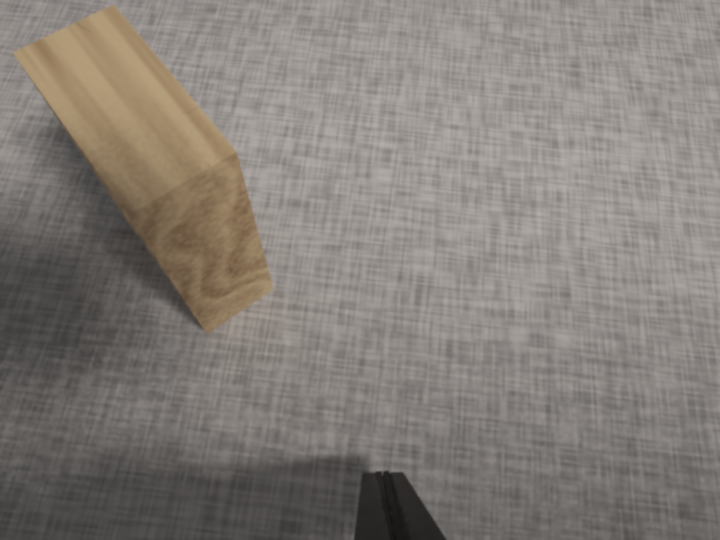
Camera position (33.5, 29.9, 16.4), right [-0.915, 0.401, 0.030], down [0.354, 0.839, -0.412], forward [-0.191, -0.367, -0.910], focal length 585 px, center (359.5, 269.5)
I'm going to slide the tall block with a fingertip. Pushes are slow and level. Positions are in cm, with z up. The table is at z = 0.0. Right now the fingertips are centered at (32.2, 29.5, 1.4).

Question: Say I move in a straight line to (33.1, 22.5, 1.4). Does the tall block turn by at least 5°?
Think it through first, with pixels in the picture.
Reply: The push goes from (382, 493) to (250, 262).
In the picture, it goes mostly up.
The center of mass is at (167, 192). Projected to the push's height, it's at (186, 230).
The push's line passes right of the center of mass.
Pushing up, right of the center of mass, turns it counterclockwise.
Answer: Yes.

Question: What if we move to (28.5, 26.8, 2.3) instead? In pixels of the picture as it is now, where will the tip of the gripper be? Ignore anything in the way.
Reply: (475, 326)

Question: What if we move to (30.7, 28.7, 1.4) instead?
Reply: (425, 435)
